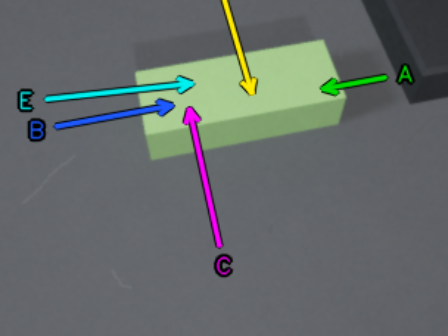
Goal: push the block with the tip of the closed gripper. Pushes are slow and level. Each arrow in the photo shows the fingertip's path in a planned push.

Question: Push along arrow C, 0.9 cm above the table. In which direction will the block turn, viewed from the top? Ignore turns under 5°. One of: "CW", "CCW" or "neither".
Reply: CW
